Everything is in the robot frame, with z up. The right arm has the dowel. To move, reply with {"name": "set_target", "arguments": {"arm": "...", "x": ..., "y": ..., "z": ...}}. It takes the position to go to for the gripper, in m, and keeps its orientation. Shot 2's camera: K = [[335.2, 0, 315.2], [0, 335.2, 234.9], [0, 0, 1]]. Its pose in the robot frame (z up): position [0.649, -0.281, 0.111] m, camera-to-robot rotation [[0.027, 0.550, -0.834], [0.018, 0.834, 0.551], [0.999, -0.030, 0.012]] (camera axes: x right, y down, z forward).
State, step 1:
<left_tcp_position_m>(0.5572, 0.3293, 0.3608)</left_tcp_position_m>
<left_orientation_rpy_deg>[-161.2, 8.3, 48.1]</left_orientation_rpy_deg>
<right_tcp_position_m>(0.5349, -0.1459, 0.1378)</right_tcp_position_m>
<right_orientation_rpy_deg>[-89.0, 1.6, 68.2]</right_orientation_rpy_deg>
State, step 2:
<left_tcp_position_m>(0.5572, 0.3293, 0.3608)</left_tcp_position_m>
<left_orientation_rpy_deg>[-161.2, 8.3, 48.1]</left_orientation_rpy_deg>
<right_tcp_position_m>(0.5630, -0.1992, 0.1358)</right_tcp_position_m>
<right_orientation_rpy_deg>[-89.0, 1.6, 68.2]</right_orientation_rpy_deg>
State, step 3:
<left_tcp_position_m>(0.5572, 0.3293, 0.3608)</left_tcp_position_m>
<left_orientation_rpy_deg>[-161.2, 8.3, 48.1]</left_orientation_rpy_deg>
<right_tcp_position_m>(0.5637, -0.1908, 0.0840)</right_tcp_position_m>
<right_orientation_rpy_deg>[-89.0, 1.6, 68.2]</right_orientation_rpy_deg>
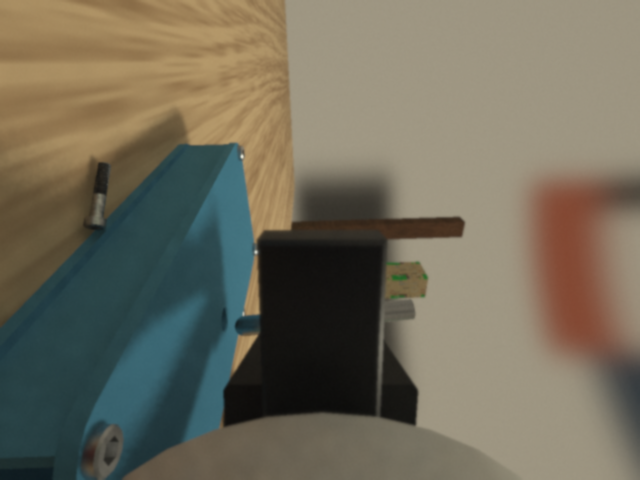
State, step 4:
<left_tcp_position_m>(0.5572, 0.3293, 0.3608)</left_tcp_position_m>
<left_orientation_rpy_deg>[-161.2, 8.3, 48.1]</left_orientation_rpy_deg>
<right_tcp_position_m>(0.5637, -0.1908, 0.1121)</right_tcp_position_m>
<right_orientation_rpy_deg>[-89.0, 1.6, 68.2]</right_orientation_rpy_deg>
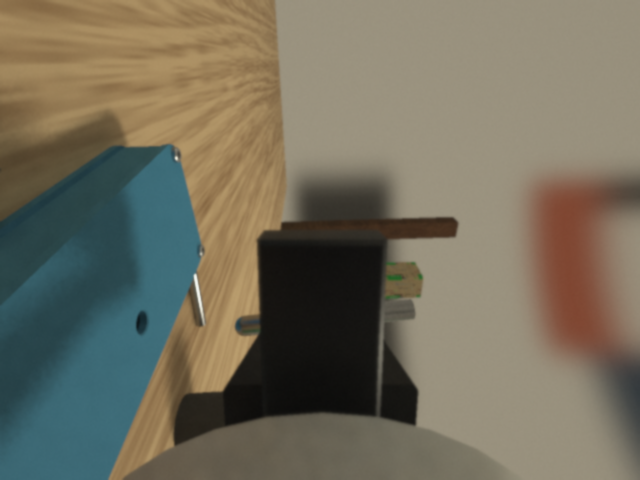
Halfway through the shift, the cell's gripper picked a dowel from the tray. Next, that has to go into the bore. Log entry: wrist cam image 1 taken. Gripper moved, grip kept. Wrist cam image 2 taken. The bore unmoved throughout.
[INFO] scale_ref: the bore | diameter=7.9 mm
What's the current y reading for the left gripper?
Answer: 0.3293
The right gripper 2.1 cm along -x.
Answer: {"name": "set_target", "arguments": {"arm": "right", "x": 0.5427, "y": -0.1908, "z": 0.1121}}
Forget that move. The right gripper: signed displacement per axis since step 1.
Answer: (0.0288, -0.0449, -0.0257)
